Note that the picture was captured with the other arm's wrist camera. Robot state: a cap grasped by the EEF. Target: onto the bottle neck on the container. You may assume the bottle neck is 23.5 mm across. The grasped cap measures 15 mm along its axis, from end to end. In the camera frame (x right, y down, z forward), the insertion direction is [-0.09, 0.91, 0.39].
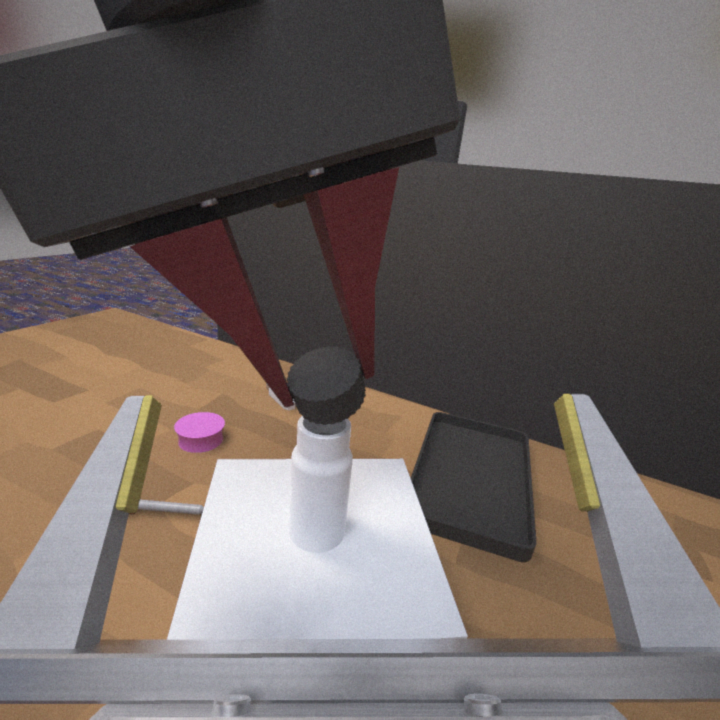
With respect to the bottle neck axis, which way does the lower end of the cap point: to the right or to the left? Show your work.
Lower end at (330, 396)
10 mm back along its center line: (325, 380)
If it were straight, that would be at (332, 375)
The difference has a component of 6.1 px to the left
At about 2.41 px/mm, that's 6.1 / 2.41 = 2.5 mm
Its tail end leans asin(2.5 / 10) = 14° that way, so its lower end points to the right
Answer: Right

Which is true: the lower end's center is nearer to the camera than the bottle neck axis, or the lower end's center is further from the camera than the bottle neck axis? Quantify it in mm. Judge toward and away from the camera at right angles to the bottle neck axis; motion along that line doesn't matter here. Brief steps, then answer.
Lower end at (330, 396), bottle neck at (324, 423)
Gap along the axis ≈ 13.2 mm
Pushed straight on, it lands at (328, 422)
Its miss has a component of 0.8 px further from the camera
Scale that way ≈ 1.22 px/mm
Offset = 0.8 / 1.22 = 0.7 mm
Answer: Further, 0.7 mm

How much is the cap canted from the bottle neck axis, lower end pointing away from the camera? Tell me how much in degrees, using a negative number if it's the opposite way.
+21

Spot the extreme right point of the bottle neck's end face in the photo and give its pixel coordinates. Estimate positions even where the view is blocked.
(350, 424)

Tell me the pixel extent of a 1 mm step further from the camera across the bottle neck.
1.2

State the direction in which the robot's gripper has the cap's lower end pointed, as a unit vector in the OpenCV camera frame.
[0.15, 0.71, 0.69]

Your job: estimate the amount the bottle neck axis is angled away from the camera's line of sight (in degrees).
58°
